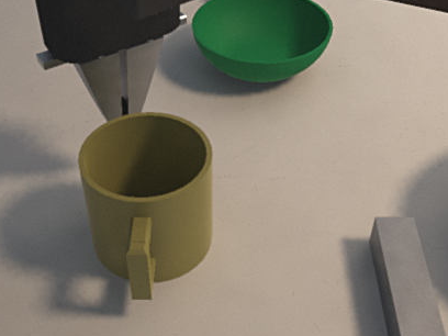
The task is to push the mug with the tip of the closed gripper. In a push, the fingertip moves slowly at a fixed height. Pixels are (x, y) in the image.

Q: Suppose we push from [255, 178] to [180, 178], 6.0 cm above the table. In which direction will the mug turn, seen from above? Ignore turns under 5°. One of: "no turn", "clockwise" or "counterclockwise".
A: no turn
